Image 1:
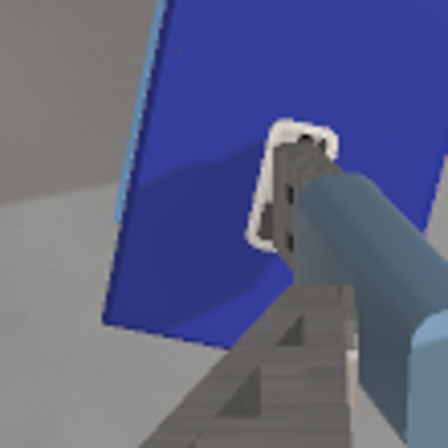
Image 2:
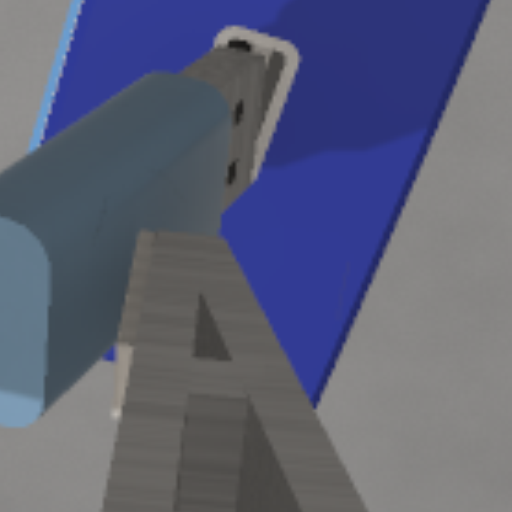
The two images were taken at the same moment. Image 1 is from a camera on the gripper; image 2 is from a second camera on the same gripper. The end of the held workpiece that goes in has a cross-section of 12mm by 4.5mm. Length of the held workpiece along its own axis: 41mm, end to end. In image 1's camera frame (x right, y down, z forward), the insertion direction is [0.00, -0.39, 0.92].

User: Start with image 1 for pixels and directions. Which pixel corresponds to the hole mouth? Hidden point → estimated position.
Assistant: (292, 188)
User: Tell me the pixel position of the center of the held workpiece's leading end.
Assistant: (292, 193)
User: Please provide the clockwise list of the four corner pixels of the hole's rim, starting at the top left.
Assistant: (281, 128), (329, 138), (302, 247), (255, 237)
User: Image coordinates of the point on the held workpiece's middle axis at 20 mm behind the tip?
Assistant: (362, 275)
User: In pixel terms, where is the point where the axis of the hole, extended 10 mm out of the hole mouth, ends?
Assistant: (291, 222)
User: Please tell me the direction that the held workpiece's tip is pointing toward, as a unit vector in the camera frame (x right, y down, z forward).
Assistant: [-0.34, -0.44, 0.83]
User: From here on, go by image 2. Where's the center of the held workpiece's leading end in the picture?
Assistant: (235, 115)
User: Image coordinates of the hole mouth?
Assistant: (236, 109)
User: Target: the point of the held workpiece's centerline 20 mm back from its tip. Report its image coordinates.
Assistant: (134, 199)
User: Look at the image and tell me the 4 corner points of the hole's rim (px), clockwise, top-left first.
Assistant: (230, 36), (288, 54), (242, 179), (186, 162)
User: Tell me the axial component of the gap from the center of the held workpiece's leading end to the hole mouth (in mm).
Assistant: 1 mm
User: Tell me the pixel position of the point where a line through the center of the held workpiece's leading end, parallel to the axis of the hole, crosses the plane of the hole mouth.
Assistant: (235, 109)
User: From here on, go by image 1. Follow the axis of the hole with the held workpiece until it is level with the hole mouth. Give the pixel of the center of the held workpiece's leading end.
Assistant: (292, 189)
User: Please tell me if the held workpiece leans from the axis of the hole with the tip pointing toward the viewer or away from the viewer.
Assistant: Toward
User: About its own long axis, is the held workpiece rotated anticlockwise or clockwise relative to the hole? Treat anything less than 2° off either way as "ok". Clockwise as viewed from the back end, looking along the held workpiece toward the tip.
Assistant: Anticlockwise
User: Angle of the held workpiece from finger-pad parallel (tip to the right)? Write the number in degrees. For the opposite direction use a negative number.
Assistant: -20
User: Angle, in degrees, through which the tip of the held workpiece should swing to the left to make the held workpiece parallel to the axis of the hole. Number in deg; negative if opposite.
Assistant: -20
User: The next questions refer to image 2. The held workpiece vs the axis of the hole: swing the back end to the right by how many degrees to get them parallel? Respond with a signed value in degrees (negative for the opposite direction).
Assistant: 20
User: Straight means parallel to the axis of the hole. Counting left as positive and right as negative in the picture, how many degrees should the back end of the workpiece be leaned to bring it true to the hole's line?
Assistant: -20°
